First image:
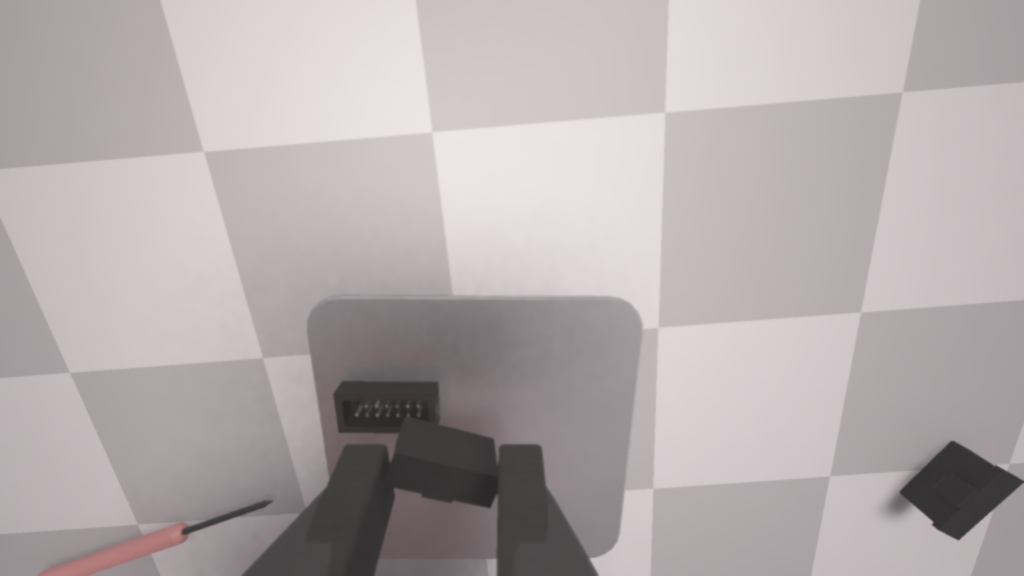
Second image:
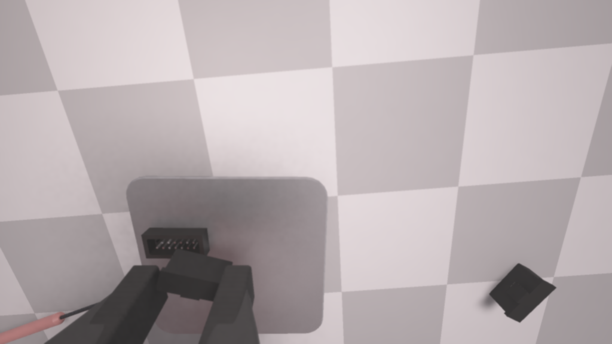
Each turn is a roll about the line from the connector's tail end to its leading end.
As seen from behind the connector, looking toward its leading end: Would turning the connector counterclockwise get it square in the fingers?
Yes
